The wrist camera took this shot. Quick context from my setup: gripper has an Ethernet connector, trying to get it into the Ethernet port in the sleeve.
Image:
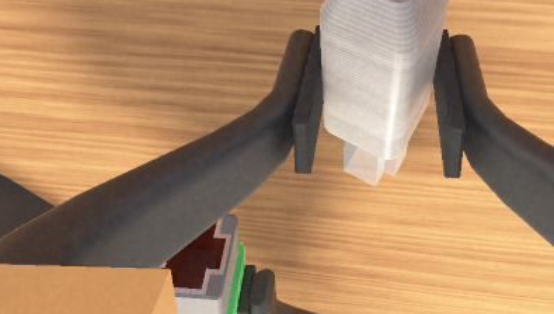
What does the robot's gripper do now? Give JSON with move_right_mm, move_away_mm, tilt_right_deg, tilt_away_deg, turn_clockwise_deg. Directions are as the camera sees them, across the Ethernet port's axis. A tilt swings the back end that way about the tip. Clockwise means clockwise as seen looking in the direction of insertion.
{"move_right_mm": -30.8, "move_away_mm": -16.2, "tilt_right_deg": 7, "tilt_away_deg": 1, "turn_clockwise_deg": -25}
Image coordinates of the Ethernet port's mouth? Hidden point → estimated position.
[190, 251]
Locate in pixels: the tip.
[373, 153]
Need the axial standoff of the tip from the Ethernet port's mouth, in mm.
9.2 mm
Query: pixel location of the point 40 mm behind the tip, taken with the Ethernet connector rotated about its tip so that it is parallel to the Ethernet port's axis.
[418, 11]
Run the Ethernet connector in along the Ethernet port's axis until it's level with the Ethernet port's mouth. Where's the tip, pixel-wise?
[366, 176]
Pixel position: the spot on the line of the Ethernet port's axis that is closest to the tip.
[186, 229]
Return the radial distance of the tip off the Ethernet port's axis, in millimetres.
34.8 mm
